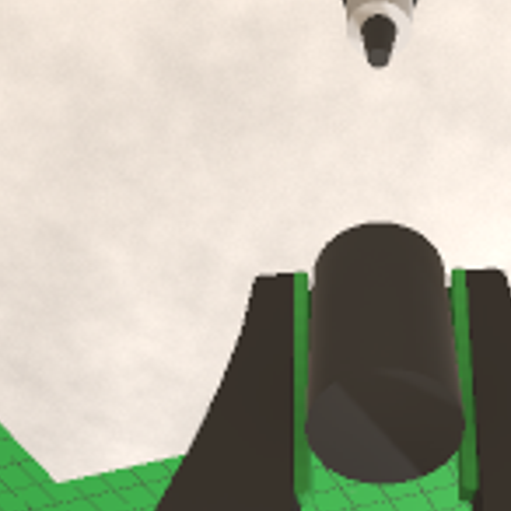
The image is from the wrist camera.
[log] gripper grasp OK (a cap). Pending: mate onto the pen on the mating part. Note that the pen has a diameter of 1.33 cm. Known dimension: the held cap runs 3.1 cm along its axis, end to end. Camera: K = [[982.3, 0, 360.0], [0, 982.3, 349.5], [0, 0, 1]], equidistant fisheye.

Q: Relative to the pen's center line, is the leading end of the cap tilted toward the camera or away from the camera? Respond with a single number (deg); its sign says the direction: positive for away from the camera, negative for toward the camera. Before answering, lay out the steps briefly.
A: Leading end at (378, 277)
30 mm back along its center line: (385, 426)
If it were straight, that would be at (375, 446)
The difference has a component of 19.2 px toward the camera
At about 5.43 px/mm, that's 19.2 / 5.43 = 3.5 mm
Its tail end leans asin(3.5 / 30) = 7° that way, so its leading end points away from the camera
Answer: 7
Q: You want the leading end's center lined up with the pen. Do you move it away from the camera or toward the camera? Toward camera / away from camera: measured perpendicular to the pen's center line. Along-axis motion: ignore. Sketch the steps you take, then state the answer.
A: Leading end at (378, 277), pen at (378, 58)
Gap along the axis ≈ 49.4 mm
Pushed straight on, it lands at (381, 94)
Its miss has a component of 35.7 px away from the camera
Scale that way ≈ 4.88 px/mm
Offset = 35.7 / 4.88 = 7.3 mm
Answer: toward
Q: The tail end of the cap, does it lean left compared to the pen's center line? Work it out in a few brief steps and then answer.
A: Leading end at (378, 277)
30 mm back along its center line: (385, 426)
If it were straight, that would be at (375, 446)
The difference has a component of 8.5 px right
At about 8.59 px/mm, that's 8.5 / 8.59 = 1.0 mm
Its tail end leans asin(1.0 / 30) = 2° that way, so its leading end points left
Answer: no
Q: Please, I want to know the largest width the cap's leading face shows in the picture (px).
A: 132
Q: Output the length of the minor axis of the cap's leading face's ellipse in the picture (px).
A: 108
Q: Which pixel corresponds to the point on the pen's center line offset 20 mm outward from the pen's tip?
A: (377, 119)
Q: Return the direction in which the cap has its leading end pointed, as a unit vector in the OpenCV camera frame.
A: [-0.01, -0.63, 0.78]
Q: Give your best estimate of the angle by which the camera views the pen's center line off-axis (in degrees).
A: 29
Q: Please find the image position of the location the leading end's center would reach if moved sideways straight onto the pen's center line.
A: (374, 236)
